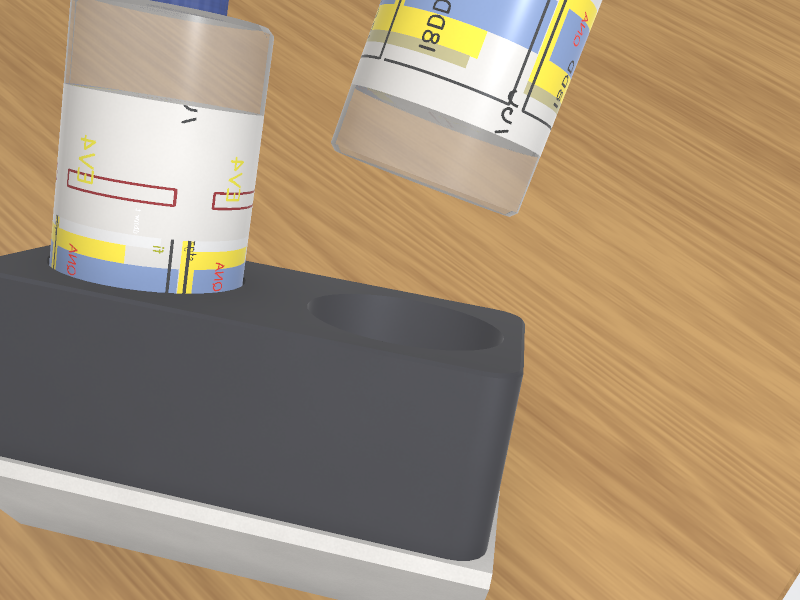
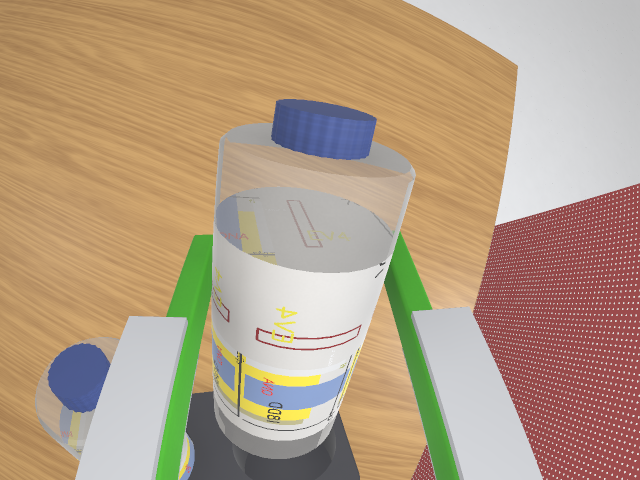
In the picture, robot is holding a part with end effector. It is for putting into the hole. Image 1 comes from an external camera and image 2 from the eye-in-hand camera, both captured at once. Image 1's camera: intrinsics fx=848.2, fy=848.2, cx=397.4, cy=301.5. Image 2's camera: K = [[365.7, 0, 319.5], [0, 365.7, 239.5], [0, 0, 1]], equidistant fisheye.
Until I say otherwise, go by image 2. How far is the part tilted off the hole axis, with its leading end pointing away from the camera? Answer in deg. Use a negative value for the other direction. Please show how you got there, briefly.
Leading end at (274, 408)
50 mm back along its center line: (284, 346)
If it were straight, that would be at (265, 354)
The difference has a component of 7.3 px further from the camera
At about 1.76 px/mm, that's 7.3 / 1.76 = 4.1 mm
Its back end leans asin(4.1 / 50) = 5° that way, so its leading end points nearer to the camera
So: -5

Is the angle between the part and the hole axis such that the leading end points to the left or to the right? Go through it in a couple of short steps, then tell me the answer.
Leading end at (274, 408)
50 mm back along its center line: (284, 346)
If it were straight, that would be at (265, 354)
The difference has a component of 20.3 px to the right
At about 2.26 px/mm, that's 20.3 / 2.26 = 9.0 mm
Its back end leans asin(9.0 / 50) = 10° that way, so its leading end points to the left
So: Left

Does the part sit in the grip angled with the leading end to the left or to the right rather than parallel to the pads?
Left

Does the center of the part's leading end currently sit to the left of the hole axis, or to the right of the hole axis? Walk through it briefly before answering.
Leading end at (274, 408), hole at (283, 440)
Gap along the axis ≈ 45.8 mm
Pushed straight in, it lands at (280, 441)
Its miss has a component of 3.5 px to the left
Scale that way ≈ 1.56 px/mm
Offset = 3.5 / 1.56 = 2.2 mm
So: Left
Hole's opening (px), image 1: (405, 319)
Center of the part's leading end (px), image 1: (422, 183)
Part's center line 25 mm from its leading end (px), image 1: (449, 110)
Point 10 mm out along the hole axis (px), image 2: (282, 434)
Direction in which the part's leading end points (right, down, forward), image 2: [-0.17, 0.87, 0.47]
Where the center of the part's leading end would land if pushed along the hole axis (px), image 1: (399, 318)
